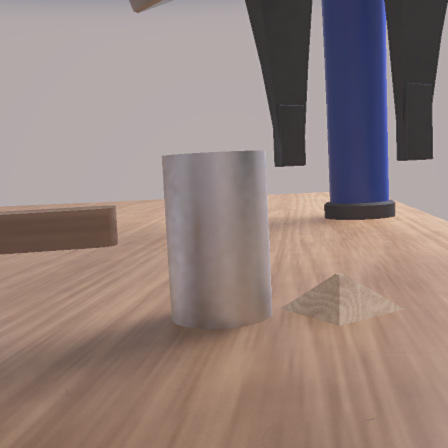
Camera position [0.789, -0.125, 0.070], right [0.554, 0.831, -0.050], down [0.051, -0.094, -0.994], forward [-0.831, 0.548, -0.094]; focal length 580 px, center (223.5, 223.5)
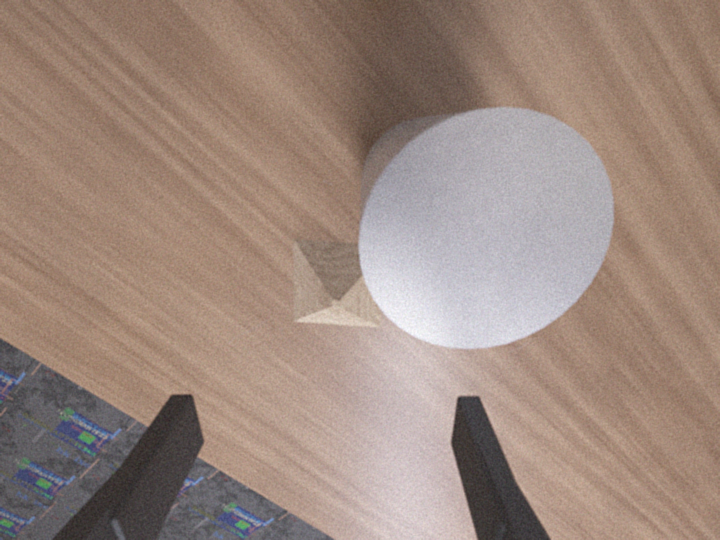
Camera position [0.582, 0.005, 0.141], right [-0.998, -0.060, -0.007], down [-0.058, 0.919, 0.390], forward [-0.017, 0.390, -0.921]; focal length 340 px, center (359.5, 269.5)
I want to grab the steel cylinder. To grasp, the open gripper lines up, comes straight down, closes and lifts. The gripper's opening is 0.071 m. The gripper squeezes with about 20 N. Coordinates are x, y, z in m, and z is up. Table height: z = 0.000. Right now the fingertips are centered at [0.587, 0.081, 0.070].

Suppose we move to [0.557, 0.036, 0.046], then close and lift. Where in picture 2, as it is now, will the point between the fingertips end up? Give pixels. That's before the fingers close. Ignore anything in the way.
[440, 245]

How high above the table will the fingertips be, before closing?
0.046 m

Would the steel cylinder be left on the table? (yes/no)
no
